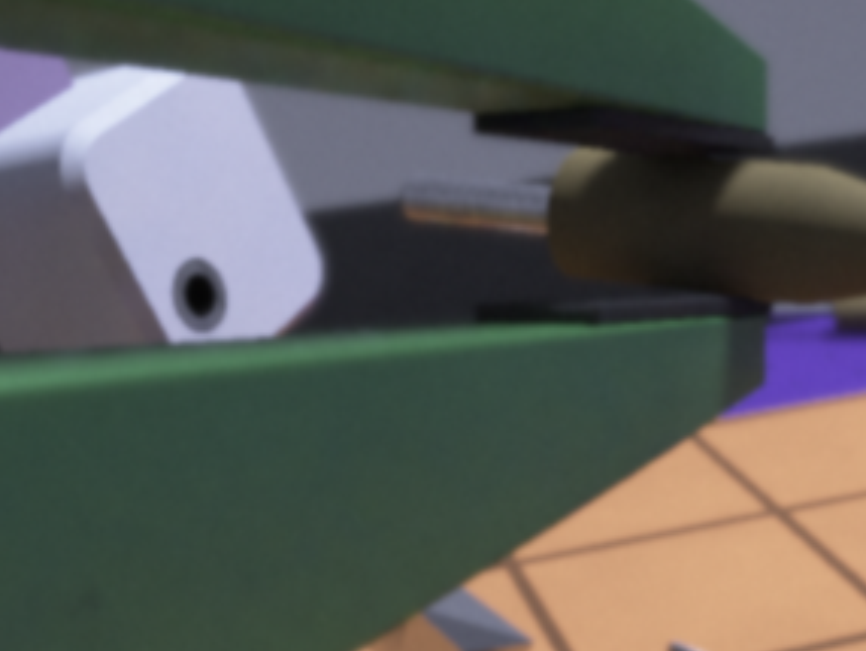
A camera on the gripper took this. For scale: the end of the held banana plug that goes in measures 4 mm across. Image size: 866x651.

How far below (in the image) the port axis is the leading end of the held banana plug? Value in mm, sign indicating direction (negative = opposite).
-6.5

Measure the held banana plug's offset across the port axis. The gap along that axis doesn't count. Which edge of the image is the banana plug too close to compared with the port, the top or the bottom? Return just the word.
top
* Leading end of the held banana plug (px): (409, 195)
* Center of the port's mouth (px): (199, 295)
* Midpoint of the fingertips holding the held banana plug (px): (719, 226)
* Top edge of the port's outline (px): (195, 273)
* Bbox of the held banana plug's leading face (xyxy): [399, 179, 418, 211]
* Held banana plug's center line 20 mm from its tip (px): (600, 215)
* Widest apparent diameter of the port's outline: 45 px
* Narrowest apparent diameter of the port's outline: 32 px
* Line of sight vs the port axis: 45°
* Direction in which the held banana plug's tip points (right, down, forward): [-0.86, -0.16, 0.49]
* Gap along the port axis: 27.8 mm
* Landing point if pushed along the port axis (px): (186, 231)
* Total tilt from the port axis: 12°
